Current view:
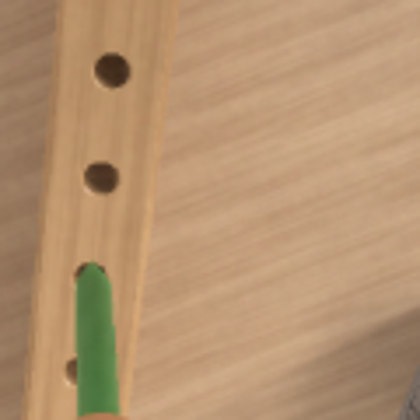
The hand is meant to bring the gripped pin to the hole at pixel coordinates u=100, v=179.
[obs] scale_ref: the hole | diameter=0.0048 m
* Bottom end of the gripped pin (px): x=92, y=263
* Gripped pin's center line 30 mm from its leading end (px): x=98, y=396
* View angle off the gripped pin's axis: 26°
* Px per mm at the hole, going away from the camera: 6.8
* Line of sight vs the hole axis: 23°
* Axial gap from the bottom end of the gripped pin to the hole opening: 40.9 mm
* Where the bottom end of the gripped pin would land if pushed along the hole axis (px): x=100, y=133
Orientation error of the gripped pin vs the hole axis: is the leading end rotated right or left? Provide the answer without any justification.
Left
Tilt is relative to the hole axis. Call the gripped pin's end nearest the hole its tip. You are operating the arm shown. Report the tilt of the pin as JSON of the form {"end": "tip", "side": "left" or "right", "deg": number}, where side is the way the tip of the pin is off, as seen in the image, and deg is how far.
{"end": "tip", "side": "left", "deg": 3}
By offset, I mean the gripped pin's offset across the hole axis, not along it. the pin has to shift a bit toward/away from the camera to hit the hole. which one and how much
away, 6.7 mm
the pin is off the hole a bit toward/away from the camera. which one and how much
toward, 6.7 mm
